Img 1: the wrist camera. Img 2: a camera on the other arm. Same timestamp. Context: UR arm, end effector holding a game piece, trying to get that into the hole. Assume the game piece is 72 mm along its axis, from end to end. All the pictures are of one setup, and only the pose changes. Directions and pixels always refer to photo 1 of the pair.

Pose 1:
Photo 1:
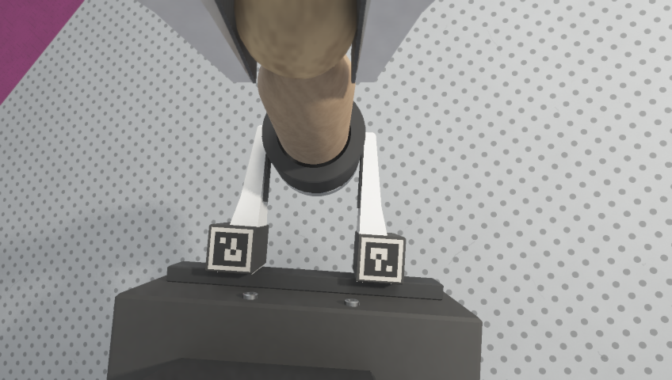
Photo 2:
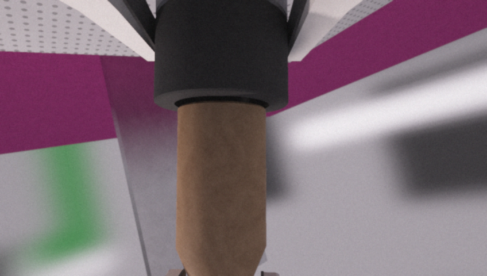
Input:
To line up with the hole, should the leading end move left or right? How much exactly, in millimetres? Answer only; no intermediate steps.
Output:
0.0 mm

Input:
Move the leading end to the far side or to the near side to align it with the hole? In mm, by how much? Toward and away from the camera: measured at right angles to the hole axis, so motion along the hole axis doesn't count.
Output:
0.0 mm

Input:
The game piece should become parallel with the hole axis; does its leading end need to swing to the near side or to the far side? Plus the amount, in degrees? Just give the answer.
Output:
0°
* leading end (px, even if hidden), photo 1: [313, 130]
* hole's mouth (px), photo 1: [313, 131]
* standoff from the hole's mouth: 0.9 mm

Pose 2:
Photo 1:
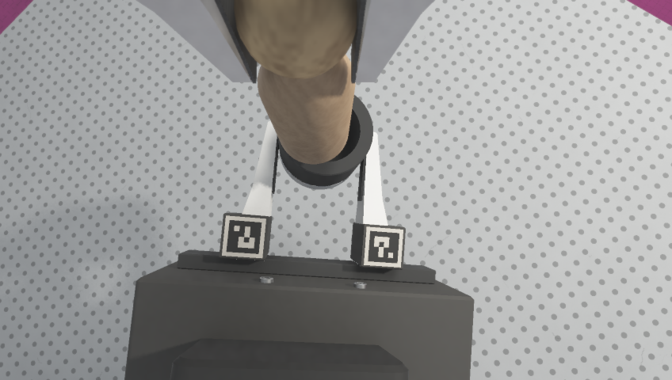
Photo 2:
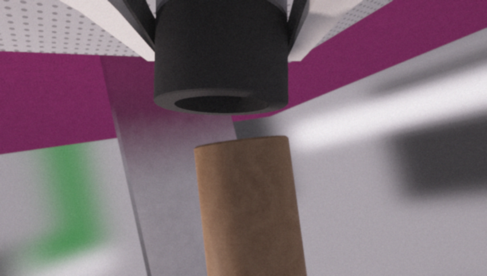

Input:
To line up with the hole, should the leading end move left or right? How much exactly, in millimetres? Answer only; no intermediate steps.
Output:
right, 4.3 mm

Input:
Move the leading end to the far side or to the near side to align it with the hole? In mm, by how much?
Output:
far side, 5.9 mm

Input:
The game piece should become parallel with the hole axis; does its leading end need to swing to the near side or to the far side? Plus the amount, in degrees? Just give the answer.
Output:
near side, 2°
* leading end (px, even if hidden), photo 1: [313, 130]
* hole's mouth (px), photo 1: [326, 128]
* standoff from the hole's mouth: 10.3 mm

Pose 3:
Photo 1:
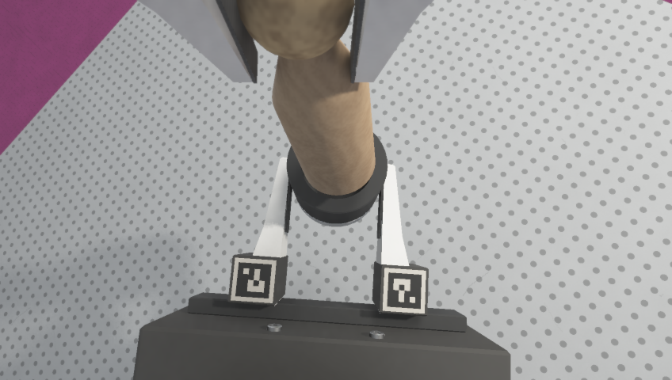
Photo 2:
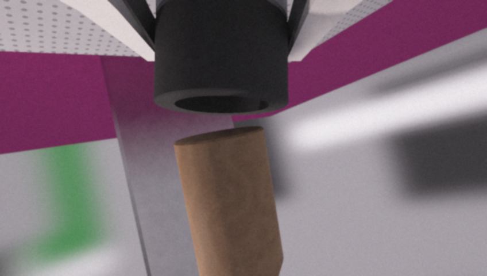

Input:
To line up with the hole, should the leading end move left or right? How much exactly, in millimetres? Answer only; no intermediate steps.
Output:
left, 0.7 mm

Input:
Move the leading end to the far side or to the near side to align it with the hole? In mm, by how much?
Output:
far side, 2.6 mm

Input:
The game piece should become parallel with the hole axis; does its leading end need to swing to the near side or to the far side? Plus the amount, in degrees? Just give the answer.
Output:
far side, 11°
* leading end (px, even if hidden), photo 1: [339, 163]
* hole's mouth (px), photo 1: [337, 163]
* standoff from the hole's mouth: 8.0 mm
